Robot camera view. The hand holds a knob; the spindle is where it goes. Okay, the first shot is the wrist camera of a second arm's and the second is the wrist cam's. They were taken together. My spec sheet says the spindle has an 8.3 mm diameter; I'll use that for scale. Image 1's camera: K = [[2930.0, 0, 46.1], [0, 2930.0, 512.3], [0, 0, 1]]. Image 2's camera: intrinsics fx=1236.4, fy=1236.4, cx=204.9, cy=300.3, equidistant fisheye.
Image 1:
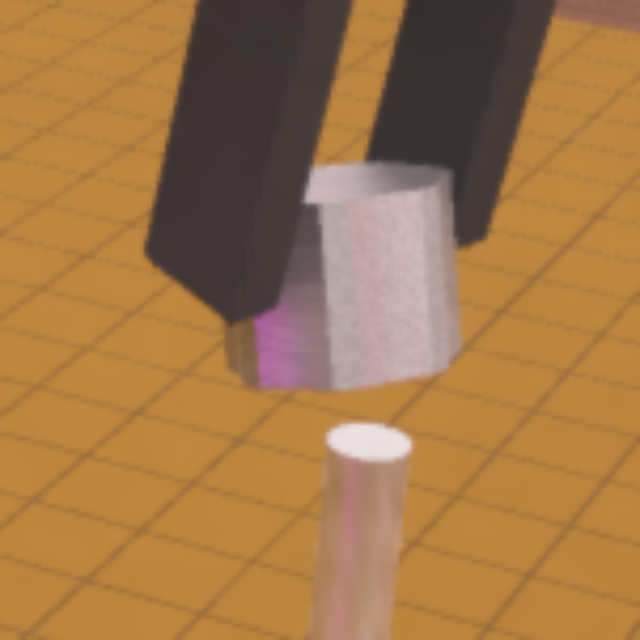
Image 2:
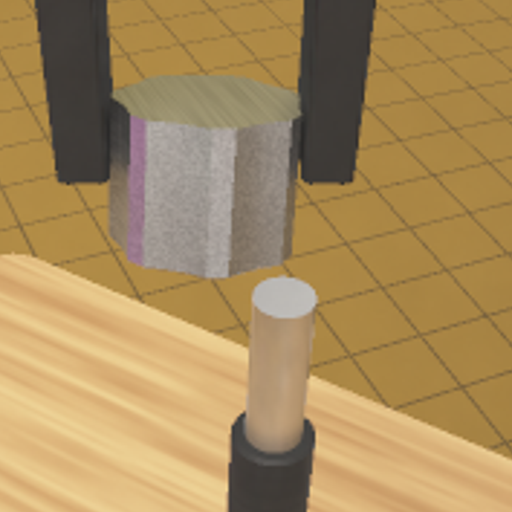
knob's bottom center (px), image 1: (344,365)
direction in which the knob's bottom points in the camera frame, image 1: [0.10, 0.96, 0.26]
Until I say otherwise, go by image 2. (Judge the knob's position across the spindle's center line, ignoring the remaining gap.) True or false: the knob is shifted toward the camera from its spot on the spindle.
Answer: True
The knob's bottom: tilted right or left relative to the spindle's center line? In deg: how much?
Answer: 1° left
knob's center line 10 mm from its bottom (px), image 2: (206,160)
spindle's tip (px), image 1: (369,441)
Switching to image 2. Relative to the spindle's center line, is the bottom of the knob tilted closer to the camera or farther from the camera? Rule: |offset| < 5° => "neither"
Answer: closer
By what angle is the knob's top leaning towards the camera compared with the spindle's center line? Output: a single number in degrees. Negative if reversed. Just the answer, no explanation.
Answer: -15
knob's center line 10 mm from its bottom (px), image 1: (336,261)
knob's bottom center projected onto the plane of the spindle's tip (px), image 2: (200,324)
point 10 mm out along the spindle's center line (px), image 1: (379,350)
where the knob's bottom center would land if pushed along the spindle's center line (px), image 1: (331,490)
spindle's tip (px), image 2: (284,297)
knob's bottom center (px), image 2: (202,240)
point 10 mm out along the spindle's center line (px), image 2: (289,235)
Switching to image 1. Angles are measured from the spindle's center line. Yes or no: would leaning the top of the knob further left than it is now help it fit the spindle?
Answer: no
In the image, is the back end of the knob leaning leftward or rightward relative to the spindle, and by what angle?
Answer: Leftward, 10°
